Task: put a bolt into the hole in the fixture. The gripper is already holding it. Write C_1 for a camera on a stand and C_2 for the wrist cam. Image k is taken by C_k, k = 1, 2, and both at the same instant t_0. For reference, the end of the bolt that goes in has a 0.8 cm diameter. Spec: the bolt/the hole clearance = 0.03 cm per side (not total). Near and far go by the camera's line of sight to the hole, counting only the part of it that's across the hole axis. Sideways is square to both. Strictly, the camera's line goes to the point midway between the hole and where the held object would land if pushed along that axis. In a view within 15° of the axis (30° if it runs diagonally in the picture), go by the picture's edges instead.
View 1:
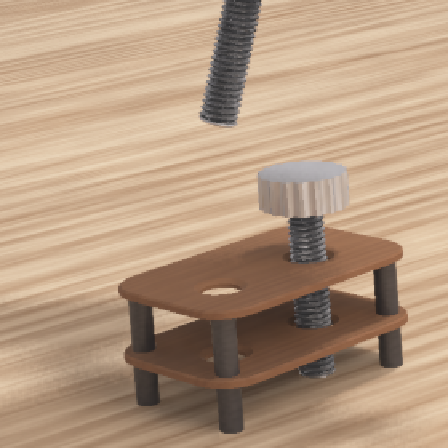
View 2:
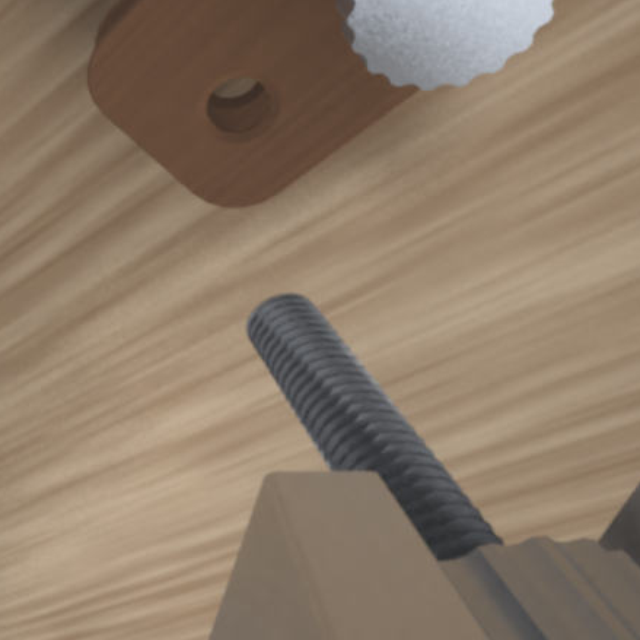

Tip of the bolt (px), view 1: (217, 122)
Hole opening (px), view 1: (220, 286)
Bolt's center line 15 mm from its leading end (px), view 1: (232, 49)
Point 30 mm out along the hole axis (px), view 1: (208, 142)
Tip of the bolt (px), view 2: (280, 320)
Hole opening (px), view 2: (238, 107)
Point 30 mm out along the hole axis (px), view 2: (258, 205)
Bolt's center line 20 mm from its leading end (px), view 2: (373, 452)
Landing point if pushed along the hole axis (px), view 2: (251, 176)
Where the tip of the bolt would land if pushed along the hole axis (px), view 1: (232, 302)
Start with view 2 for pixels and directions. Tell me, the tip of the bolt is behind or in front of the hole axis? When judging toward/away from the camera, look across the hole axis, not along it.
Behind
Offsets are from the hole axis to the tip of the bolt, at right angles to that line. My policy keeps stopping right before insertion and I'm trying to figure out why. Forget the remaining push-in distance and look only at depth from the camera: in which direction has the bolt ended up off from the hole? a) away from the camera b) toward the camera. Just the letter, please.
a
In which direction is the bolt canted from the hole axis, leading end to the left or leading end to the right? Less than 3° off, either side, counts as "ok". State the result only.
Left
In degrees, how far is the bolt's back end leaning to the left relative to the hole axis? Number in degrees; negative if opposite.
-15.4
